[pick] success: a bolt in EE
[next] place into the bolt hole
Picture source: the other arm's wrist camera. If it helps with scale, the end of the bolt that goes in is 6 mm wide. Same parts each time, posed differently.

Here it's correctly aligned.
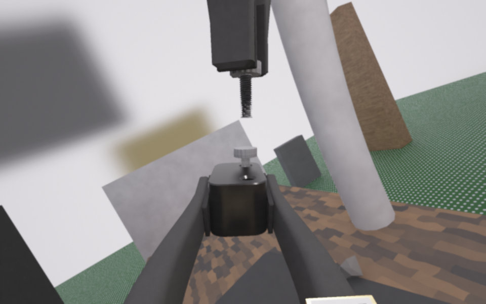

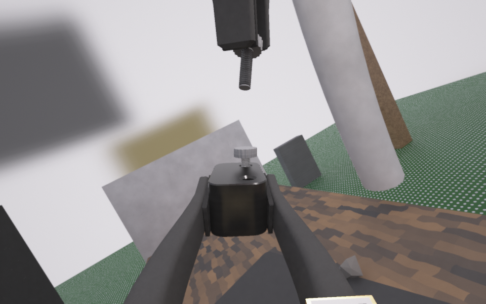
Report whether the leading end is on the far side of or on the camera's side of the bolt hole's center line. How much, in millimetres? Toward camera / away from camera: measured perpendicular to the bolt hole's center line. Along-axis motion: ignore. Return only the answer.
far side, 3.6 mm
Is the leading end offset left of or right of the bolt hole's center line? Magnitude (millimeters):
left, 0.6 mm
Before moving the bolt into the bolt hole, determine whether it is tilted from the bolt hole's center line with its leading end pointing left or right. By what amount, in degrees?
left, 5 degrees
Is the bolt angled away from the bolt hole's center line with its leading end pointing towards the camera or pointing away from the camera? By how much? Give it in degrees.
towards, 18 degrees
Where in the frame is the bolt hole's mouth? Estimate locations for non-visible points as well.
[248, 177]
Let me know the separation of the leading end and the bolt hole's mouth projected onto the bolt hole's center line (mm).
43.0 mm

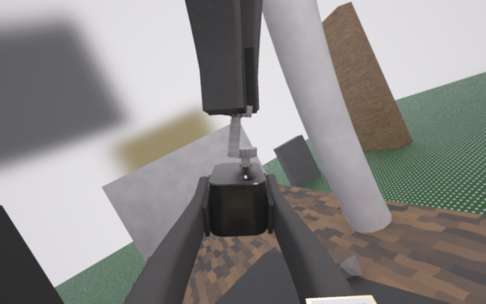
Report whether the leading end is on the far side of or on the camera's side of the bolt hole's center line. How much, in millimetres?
far side, 0.3 mm
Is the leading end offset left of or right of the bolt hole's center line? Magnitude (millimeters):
left, 7.1 mm
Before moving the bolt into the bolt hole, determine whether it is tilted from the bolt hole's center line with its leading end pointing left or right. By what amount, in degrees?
left, 7 degrees
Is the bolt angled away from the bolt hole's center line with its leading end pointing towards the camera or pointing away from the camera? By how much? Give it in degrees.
away, 2 degrees
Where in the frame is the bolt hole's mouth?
[248, 177]
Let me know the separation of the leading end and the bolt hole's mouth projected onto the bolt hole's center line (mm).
10.9 mm

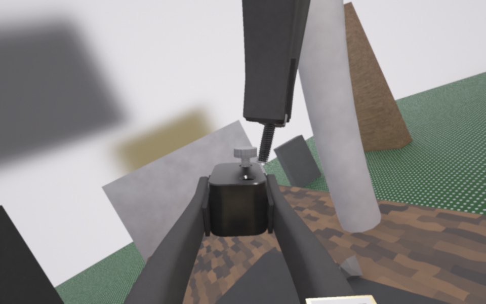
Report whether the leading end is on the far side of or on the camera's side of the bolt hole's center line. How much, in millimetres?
camera's side, 2.3 mm
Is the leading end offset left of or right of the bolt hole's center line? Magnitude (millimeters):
right, 6.9 mm
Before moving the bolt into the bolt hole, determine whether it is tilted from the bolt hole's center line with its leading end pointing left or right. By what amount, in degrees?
left, 13 degrees
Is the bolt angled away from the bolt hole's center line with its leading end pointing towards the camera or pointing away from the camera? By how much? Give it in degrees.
towards, 14 degrees
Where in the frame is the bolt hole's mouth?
[248, 177]
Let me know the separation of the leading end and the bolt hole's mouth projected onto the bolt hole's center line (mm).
7.8 mm
